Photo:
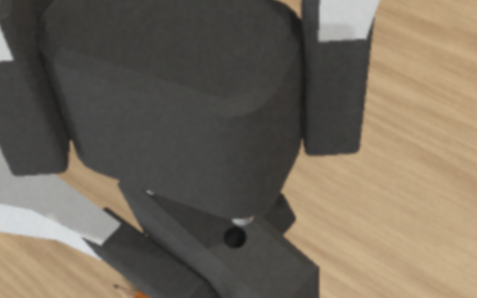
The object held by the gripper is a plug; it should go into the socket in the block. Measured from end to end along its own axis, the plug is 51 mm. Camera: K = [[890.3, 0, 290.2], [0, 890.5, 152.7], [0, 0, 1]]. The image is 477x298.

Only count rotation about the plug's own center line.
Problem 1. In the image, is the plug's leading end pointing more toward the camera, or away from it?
Away
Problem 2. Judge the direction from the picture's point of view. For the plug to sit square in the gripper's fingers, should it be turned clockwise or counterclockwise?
Counterclockwise
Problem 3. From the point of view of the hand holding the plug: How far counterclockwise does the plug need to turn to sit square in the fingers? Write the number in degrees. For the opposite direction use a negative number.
+26.6
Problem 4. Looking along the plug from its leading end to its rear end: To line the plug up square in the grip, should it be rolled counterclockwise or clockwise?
Clockwise
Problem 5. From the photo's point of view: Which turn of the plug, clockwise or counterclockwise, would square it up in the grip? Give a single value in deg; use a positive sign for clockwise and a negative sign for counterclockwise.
-26.6
